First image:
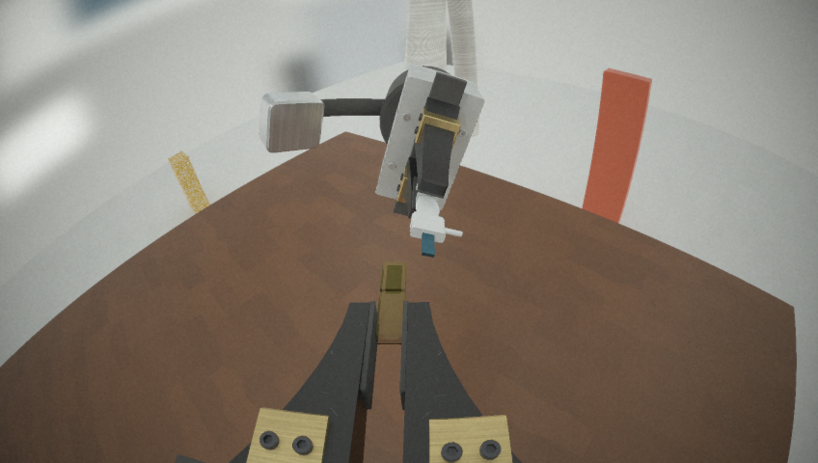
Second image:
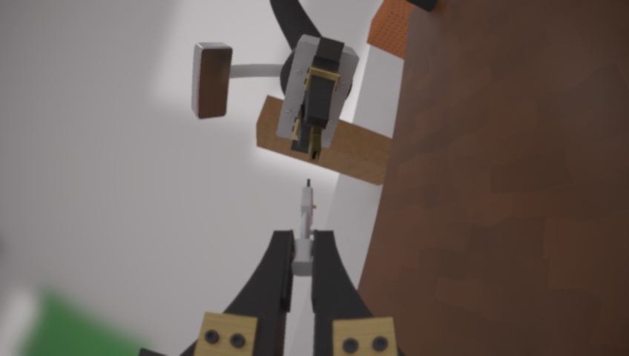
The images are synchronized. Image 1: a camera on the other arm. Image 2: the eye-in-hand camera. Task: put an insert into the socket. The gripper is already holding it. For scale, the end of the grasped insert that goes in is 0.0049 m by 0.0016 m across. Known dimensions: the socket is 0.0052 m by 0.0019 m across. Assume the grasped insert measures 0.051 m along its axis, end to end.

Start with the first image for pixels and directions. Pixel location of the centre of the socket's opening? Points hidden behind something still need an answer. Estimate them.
[394, 267]
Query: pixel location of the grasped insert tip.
[428, 255]
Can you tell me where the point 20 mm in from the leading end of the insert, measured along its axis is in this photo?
[427, 223]
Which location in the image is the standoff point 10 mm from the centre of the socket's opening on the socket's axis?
[396, 249]
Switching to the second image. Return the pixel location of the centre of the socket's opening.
[314, 155]
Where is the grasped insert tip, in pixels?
[308, 182]
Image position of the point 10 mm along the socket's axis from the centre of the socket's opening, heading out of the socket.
[313, 166]
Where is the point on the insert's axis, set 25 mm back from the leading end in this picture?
[306, 218]
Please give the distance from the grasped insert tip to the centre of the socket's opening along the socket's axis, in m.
0.0069 m
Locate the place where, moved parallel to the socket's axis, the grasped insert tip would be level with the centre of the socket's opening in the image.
[309, 174]
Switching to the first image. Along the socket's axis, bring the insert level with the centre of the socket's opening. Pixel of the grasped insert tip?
[428, 267]
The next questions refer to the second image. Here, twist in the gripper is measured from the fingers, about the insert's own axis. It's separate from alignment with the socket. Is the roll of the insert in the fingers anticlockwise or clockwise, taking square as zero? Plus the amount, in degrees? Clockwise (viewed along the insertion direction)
clockwise, 2 degrees
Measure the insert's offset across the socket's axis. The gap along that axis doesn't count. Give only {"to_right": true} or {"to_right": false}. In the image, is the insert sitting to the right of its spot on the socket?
{"to_right": false}
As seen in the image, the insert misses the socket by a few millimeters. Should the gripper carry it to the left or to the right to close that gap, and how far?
To the right, 2.0 mm
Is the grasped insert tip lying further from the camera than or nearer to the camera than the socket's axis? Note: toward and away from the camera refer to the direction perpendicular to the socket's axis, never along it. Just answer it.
further
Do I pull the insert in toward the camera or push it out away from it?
Pull it in toward the camera, 12.0 mm.
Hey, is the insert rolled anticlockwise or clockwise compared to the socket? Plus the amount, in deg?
anticlockwise, 16 degrees
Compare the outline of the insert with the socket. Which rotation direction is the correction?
Clockwise
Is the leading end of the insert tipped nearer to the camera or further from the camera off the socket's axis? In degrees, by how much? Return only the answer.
nearer, 1 degree
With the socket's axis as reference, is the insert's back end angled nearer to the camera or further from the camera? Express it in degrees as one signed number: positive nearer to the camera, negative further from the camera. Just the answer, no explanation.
-1
